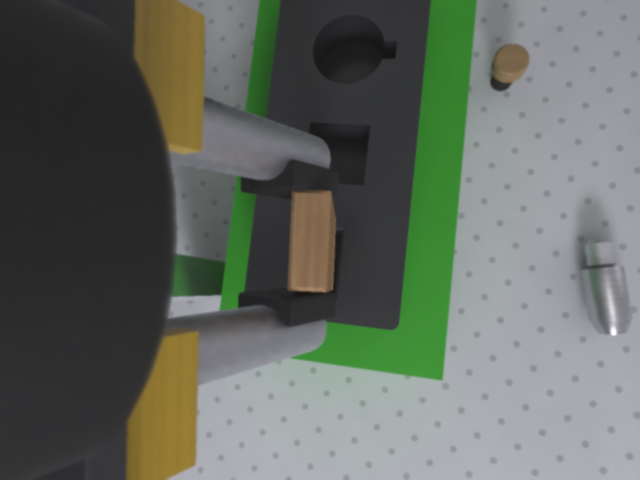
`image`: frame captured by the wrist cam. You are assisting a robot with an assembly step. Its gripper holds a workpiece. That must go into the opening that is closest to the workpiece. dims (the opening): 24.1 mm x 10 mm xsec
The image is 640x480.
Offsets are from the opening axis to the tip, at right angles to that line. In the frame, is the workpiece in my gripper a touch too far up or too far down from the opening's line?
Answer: up
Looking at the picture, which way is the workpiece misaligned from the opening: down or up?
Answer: Up
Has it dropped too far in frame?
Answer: No
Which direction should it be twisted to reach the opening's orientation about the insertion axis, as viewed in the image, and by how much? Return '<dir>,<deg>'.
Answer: clockwise,4
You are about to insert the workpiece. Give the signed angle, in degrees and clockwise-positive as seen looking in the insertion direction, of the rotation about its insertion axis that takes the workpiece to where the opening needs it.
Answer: +4°
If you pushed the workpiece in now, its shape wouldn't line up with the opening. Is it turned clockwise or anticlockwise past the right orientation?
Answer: It's turned anticlockwise past it.
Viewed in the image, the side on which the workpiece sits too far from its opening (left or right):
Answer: Right
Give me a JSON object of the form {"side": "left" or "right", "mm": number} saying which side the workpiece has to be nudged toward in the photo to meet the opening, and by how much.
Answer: {"side": "left", "mm": 1.4}
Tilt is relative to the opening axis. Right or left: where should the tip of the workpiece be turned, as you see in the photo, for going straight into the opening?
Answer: right
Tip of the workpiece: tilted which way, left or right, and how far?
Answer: 6° to the left
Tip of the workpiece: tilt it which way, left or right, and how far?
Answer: 6° to the right
